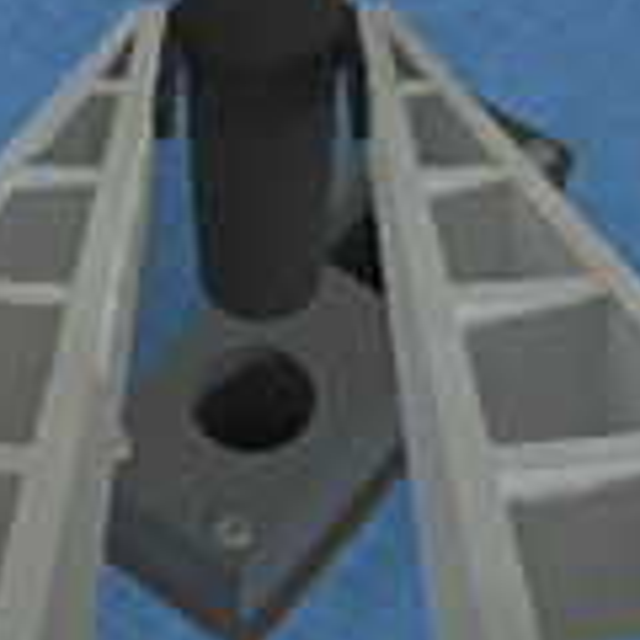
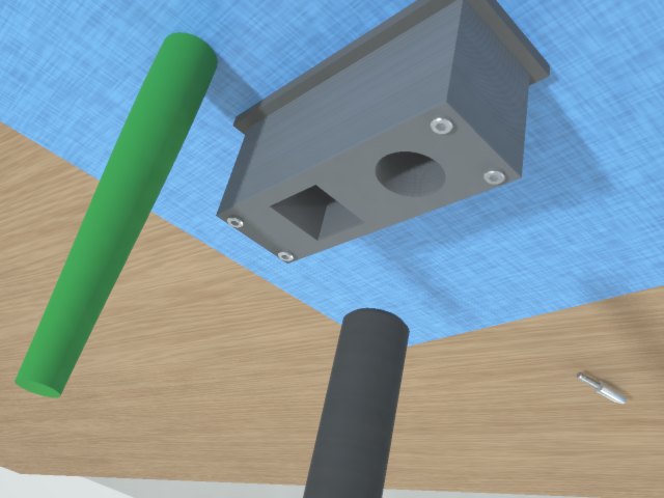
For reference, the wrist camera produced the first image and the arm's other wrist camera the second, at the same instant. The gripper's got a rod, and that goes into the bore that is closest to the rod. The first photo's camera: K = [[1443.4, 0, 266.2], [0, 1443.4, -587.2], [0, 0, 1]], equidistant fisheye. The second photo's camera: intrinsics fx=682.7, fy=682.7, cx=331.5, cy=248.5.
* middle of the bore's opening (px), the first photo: (252, 397)
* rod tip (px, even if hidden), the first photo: (260, 272)
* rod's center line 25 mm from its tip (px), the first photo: (261, 190)
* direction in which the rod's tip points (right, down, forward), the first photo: [0.00, 0.87, 0.49]
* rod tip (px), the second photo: (377, 321)
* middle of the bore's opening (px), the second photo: (410, 175)
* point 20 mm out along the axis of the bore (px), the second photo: (399, 228)
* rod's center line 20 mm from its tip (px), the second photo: (363, 391)
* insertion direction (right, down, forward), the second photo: [0.21, -0.83, 0.52]
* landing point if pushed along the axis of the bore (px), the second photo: (405, 175)
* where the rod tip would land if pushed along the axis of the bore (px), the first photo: (260, 393)
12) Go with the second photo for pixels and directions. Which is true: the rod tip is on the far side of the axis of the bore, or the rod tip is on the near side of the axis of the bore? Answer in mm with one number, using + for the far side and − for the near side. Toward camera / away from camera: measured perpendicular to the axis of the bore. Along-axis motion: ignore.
0.7
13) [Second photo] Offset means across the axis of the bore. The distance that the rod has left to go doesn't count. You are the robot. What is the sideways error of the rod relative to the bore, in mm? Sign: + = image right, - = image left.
-1.4 mm
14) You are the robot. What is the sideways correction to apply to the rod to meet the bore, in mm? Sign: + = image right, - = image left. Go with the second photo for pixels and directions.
+1.4 mm
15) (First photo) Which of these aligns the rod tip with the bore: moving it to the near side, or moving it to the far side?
near side
